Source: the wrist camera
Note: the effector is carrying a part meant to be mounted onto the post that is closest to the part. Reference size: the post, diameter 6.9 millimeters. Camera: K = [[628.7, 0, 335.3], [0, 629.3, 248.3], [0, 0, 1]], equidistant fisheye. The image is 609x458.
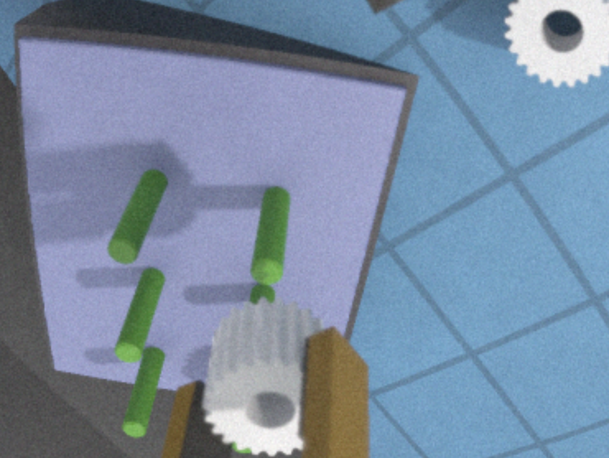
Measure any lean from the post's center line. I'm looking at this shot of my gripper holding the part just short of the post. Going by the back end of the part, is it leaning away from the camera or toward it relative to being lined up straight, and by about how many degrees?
Toward the camera, 7°
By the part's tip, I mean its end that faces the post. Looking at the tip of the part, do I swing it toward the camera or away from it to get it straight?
Toward
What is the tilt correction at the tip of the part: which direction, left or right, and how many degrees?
Right, 2°
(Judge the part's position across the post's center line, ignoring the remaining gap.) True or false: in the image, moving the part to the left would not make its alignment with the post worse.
True
